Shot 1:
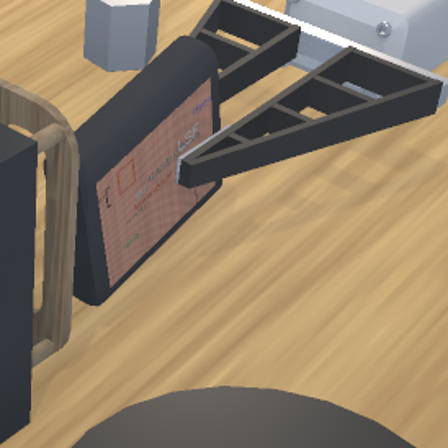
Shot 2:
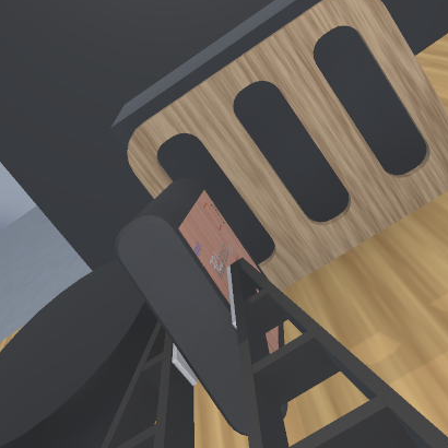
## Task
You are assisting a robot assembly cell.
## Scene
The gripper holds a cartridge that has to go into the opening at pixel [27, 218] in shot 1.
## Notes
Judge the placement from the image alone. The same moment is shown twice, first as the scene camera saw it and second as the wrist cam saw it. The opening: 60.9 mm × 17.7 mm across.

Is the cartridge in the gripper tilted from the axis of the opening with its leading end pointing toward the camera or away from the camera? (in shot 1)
away
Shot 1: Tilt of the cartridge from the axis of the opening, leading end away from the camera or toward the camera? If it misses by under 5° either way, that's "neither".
away
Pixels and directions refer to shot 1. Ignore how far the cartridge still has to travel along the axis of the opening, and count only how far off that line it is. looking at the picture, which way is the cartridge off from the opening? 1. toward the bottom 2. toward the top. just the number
1
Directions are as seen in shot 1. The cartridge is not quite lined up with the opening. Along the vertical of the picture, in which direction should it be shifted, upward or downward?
Upward
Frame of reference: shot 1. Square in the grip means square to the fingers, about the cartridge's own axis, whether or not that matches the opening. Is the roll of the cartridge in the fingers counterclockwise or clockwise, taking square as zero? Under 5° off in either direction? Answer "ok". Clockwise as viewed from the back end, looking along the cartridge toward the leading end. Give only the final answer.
ok
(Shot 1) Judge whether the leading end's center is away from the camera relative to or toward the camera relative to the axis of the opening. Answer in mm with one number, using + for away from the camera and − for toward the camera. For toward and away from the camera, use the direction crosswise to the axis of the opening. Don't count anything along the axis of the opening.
4
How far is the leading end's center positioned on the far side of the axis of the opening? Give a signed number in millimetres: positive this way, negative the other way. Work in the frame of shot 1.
4
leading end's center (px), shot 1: [71, 237]
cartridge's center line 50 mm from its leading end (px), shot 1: [179, 134]
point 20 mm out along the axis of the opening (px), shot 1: [75, 189]
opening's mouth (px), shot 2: [217, 204]
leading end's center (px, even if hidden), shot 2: [222, 250]
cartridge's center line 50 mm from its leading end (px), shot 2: [205, 309]
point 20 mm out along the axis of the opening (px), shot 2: [219, 229]
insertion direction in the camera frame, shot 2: [-0.01, -0.26, 0.97]
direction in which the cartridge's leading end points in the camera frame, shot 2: [0.12, -0.06, 0.99]
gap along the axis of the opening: 13 mm
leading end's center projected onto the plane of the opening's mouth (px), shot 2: [221, 233]
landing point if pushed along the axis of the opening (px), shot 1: [41, 256]
